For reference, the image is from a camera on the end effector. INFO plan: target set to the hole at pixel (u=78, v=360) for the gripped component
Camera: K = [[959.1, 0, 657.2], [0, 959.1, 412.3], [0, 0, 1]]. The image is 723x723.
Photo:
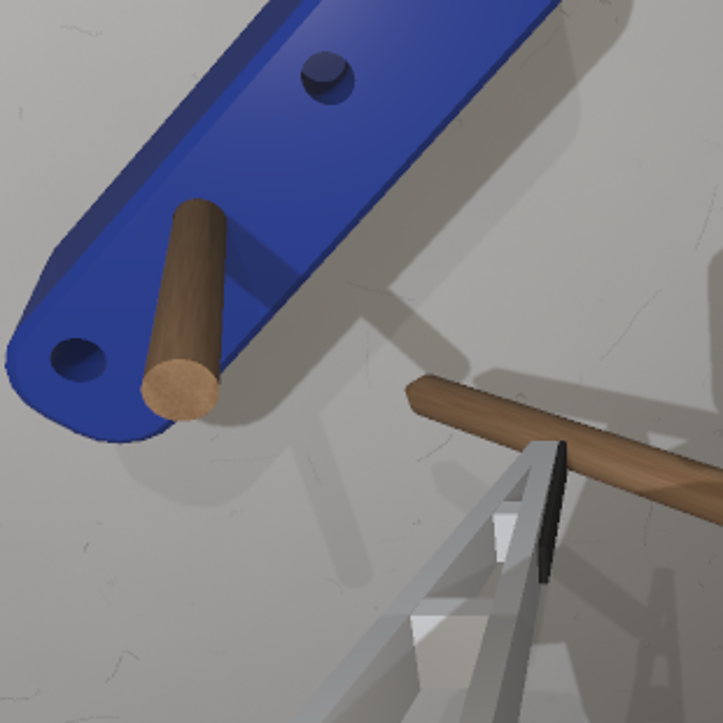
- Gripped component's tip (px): [409, 389]
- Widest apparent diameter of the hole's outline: 57 px
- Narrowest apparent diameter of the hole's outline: 43 px
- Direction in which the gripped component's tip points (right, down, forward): [-0.79, -0.24, 0.57]
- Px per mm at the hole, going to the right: 7.0
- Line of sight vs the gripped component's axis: 41°
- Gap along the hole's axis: 3.0 mm
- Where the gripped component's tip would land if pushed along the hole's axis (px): [407, 382]
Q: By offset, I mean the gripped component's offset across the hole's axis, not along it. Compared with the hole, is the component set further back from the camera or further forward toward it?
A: Further back
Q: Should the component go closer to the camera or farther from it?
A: Closer
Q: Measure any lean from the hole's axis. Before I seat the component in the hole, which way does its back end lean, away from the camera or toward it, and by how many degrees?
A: Toward the camera, by 13 degrees.
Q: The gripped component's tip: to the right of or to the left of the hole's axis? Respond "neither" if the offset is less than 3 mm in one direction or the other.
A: Right
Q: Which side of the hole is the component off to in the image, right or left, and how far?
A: Right, 53.6 mm
